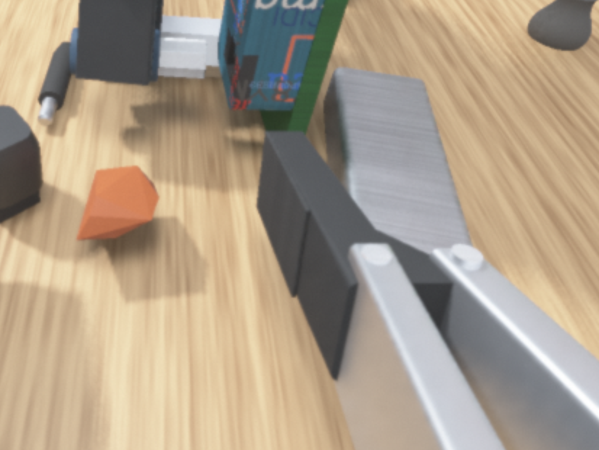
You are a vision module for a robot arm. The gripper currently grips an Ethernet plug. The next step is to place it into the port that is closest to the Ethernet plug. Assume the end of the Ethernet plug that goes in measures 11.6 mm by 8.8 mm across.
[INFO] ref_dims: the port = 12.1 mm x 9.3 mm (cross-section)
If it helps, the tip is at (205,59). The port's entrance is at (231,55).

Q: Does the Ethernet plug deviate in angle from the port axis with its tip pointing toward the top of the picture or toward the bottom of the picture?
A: down
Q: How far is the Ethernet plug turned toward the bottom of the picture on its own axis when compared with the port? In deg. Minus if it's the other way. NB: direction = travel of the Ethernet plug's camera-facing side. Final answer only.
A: -27
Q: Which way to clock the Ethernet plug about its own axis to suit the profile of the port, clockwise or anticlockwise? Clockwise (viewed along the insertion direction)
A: clockwise
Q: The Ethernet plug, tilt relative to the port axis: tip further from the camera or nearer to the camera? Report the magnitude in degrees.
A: nearer, 5°
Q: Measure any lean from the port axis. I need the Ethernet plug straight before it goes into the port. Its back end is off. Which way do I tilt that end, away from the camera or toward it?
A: Toward the camera.
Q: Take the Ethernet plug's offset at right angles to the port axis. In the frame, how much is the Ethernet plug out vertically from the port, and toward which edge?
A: 1.2 mm, toward the bottom edge
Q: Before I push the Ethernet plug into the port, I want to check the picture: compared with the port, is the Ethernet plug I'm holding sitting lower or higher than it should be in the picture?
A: lower
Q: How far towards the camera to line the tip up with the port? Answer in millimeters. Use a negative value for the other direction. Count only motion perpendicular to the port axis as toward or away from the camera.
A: 8.0
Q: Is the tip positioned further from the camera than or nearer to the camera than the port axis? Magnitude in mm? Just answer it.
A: further, 8.0 mm
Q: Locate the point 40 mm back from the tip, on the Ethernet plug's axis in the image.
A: (83,51)
